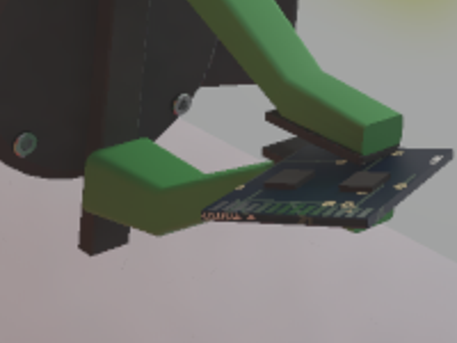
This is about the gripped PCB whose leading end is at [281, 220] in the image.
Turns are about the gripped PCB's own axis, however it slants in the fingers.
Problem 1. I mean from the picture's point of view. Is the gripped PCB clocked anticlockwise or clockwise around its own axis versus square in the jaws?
anticlockwise
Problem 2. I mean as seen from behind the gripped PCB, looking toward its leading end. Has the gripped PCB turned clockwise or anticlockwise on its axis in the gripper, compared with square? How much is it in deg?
clockwise, 12°
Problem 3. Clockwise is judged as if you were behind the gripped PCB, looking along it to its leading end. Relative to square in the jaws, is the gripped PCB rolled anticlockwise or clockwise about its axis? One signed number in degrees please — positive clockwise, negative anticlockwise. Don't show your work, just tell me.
12
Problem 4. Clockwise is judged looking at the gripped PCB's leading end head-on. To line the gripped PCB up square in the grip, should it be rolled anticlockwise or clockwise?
clockwise
